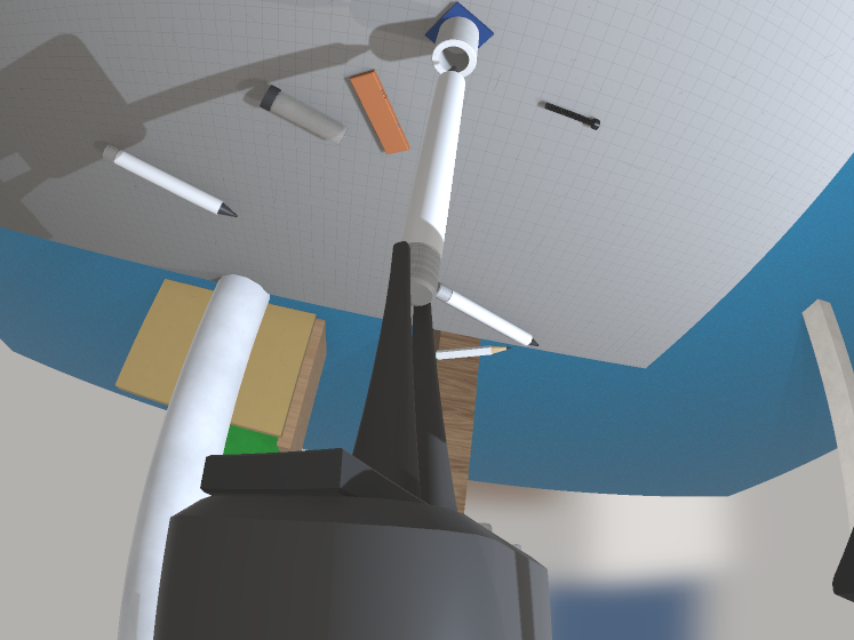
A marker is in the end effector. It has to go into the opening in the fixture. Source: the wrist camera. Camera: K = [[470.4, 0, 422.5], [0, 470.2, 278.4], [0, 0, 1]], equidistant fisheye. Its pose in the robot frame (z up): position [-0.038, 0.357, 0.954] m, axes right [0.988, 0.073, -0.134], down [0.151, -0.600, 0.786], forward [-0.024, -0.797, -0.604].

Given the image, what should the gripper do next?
Move the marker 0.1 cm to the left. Then guide it straight in.

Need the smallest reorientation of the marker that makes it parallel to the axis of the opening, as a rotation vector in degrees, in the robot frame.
[0, 0, 0]

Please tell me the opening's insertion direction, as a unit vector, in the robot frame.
[0.00, 0.00, -1.00]

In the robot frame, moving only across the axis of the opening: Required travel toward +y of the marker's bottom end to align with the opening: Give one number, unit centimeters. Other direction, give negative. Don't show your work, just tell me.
0.0

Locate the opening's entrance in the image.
[453, 59]

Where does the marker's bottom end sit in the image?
[454, 66]

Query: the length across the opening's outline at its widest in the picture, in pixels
30

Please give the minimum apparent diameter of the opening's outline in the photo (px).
26

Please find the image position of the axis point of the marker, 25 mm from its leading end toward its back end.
[450, 89]

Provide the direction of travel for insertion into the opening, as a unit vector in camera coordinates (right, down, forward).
[0.13, -0.79, 0.60]

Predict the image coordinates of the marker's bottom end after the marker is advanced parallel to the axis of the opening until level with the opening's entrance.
[455, 60]
